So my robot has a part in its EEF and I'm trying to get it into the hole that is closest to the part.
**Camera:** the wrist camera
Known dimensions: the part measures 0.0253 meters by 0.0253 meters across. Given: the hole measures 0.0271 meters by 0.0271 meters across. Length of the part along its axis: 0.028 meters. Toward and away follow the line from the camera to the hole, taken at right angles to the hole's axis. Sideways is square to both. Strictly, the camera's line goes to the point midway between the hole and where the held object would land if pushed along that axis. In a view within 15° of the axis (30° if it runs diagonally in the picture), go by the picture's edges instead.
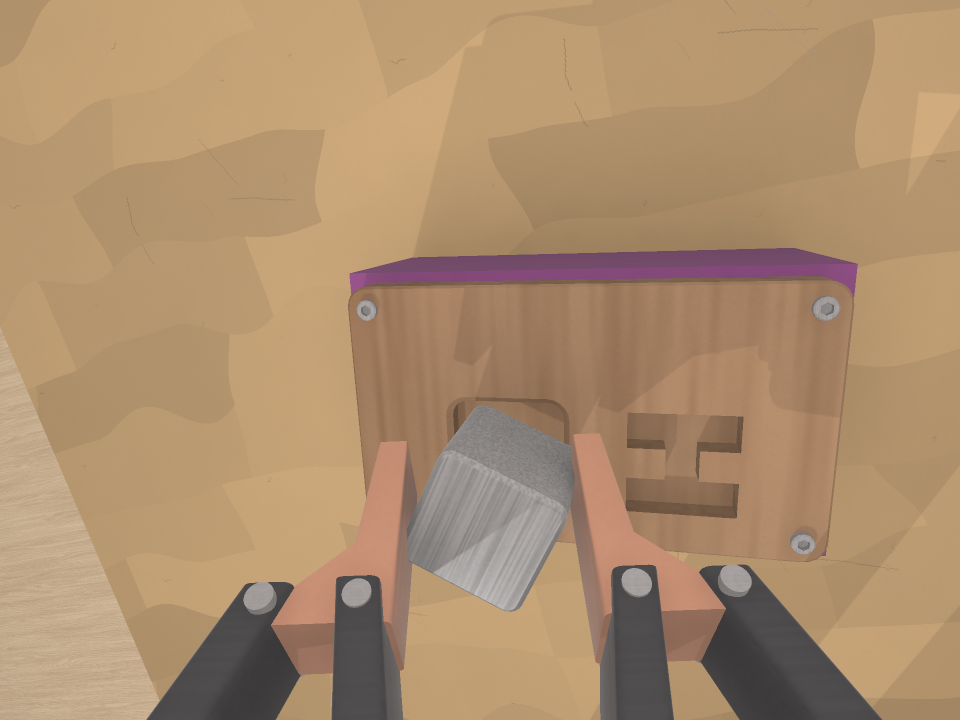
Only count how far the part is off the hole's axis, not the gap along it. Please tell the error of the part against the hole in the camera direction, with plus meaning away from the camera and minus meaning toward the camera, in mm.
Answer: -2 mm

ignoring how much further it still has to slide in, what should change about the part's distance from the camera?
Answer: make it farther

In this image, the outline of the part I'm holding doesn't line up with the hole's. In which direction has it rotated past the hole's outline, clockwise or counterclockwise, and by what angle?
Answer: Clockwise, 25°.

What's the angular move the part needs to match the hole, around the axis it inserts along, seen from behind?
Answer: 25 degrees counterclockwise

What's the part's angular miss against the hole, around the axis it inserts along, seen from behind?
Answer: 25 degrees clockwise

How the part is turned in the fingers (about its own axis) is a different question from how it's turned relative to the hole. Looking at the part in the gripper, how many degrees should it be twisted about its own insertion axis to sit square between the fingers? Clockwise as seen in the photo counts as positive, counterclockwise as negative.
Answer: -25°

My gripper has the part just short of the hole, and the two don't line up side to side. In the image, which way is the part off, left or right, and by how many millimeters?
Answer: Right, 1 mm

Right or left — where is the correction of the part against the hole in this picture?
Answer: Left
